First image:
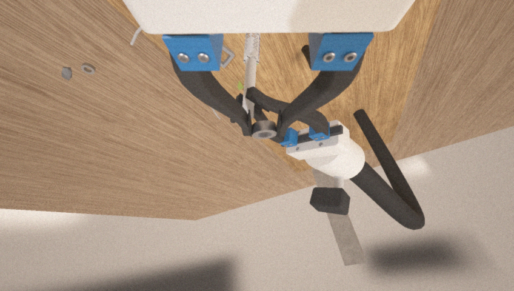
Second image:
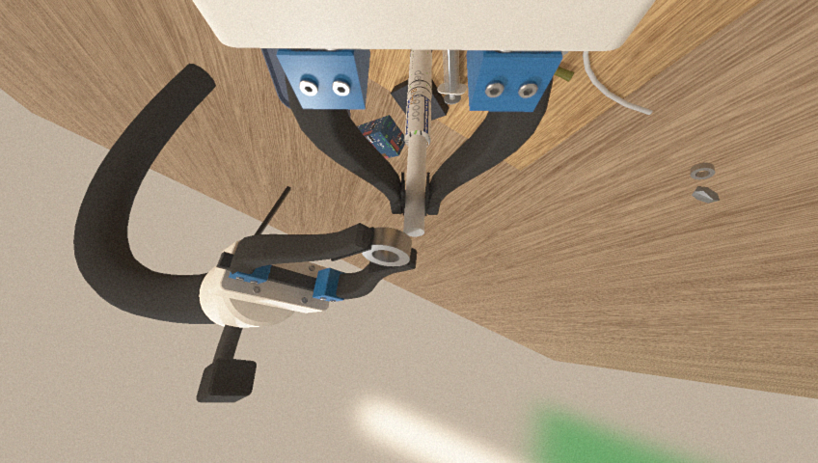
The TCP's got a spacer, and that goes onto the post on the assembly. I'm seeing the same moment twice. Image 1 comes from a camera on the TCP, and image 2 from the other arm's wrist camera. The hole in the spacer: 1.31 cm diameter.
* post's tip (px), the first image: (247, 116)
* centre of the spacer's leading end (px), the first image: (263, 125)
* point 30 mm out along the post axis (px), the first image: (245, 147)
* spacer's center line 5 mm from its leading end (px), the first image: (264, 130)
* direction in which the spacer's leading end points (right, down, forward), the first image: [-0.07, -0.95, 0.30]
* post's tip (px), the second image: (413, 232)
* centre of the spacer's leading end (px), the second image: (389, 238)
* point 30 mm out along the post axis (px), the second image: (411, 288)
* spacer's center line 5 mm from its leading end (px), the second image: (387, 248)
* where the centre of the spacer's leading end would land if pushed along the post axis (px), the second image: (390, 222)
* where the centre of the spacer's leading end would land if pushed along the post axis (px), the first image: (264, 116)

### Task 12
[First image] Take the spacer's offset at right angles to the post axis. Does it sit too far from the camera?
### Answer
No.

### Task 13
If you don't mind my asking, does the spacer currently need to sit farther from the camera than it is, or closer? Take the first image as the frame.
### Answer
farther

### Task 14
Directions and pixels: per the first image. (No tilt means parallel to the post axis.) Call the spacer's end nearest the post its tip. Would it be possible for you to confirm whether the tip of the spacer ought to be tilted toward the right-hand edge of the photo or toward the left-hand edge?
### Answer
It ought to be tilted toward the right-hand edge.

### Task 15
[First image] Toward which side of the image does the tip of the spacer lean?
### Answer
Left

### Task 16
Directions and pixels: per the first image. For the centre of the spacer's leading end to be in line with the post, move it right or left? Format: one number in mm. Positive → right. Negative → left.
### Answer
-15.3

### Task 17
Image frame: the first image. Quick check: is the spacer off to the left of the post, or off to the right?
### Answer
It's off to the right.

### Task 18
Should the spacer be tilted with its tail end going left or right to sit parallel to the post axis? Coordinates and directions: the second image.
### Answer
right

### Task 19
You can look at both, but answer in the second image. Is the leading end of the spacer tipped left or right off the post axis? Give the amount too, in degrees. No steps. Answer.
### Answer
right, 5 deg

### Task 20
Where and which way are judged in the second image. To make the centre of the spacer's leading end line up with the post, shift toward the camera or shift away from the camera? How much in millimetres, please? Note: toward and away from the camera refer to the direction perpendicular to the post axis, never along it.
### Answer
away, 9.7 mm

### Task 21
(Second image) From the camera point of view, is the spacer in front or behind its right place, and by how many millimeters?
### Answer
In front, 9.7 mm
